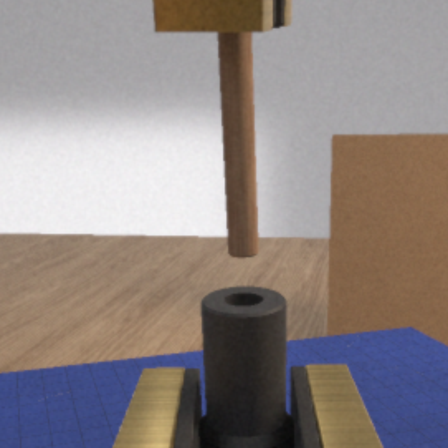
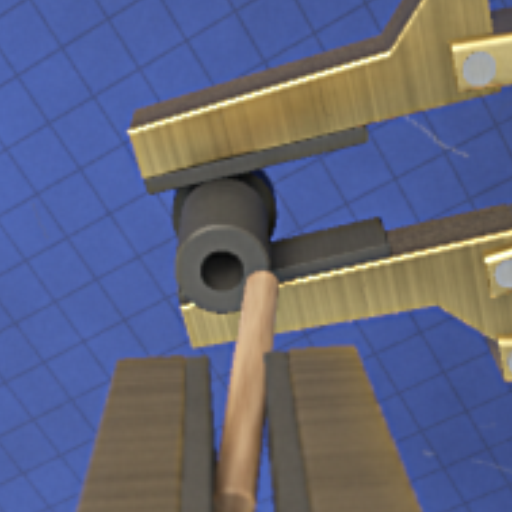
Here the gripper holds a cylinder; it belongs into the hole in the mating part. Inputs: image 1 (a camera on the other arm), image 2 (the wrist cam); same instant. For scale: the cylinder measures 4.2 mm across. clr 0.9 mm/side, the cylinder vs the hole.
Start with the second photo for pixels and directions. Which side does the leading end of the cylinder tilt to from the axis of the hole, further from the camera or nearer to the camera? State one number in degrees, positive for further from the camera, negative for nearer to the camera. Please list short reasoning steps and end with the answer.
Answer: If it were straight, the cylinder would be seen about 23° from end-on
It's seen about 25° from end-on
Its back end leans 25 - 23 = 2° further from the camera, so its leading end points nearer to the camera
So: -2

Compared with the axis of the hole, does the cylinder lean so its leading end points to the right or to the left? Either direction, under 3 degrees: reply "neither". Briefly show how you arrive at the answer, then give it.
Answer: Leading end at (262, 285)
30 mm back along its center line: (246, 407)
If it were straight, that would be at (267, 398)
The difference has a component of 20.4 px to the left
At about 9.54 px/mm, that's 20.4 / 9.54 = 2.1 mm
Its back end leans asin(2.1 / 30) = 4° that way, so its leading end points to the right
So: Right

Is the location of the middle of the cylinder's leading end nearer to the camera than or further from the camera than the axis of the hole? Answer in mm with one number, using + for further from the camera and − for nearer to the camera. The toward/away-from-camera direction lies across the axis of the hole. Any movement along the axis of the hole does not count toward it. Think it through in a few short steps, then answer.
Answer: The second photo: leading end at (262, 285), hole at (222, 271)
The first photo: leading end at (243, 254), hole at (243, 299)
Let g be the gap along the axis, d the offset away from the second photo's camera, and s the offset to the right in the second photo
s ≈ 5.3 mm
In the second photo it looks 1.6 mm out along the axis: 0.38 g + 0.92 d - 0.04 s = 1.6
In the first photo it looks 6.1 mm out along the axis: 0.94 g + 0.08 d - 0.33 s = 6.1
Solving: g = 8.5 mm, d = -1.5 mm
So: -1.5
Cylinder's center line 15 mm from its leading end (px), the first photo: (238, 139)
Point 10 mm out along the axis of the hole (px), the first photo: (242, 233)
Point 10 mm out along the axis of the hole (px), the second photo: (220, 301)
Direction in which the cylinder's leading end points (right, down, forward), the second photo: [0.07, -0.49, 0.87]
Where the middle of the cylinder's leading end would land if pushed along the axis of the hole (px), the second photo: (261, 261)
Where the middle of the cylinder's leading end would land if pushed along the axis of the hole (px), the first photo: (244, 312)
